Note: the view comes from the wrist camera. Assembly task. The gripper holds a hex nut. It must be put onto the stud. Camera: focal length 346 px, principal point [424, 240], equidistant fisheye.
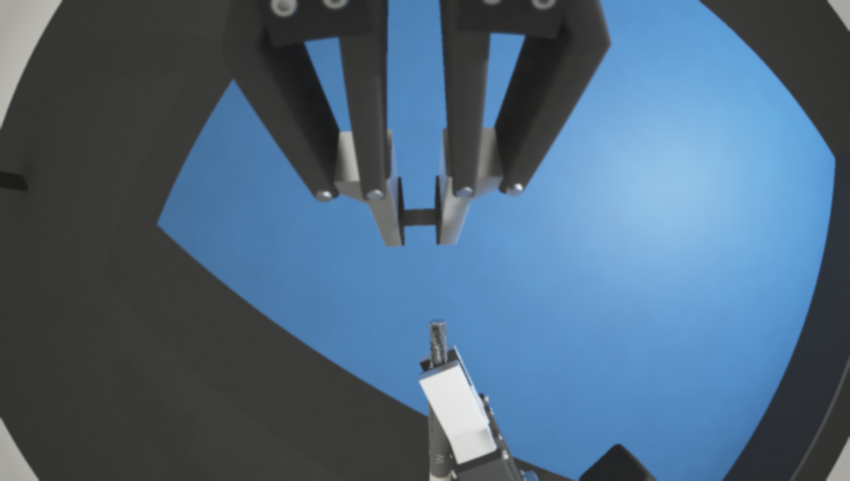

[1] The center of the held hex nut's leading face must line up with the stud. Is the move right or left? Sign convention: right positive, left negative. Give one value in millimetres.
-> +6
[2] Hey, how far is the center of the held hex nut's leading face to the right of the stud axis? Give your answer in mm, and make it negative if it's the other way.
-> -6
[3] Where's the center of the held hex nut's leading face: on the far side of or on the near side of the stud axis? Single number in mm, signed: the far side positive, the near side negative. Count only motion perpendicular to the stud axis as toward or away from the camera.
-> -8
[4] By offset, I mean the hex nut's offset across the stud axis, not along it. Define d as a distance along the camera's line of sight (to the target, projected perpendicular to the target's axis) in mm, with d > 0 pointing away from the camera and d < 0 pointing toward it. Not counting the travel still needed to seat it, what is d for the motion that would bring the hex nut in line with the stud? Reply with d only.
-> 8
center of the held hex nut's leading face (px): [420, 225]
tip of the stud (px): [437, 321]
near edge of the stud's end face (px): [438, 323]
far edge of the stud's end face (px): [437, 318]
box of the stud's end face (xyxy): [429, 318, 446, 323]
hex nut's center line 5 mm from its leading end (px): [419, 213]
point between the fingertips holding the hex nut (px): [419, 224]
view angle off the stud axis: 72.8°
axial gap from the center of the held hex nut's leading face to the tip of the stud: 43 mm
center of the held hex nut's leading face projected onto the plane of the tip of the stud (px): [423, 326]
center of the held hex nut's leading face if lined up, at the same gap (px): [435, 224]
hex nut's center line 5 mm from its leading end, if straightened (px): [419, 213]
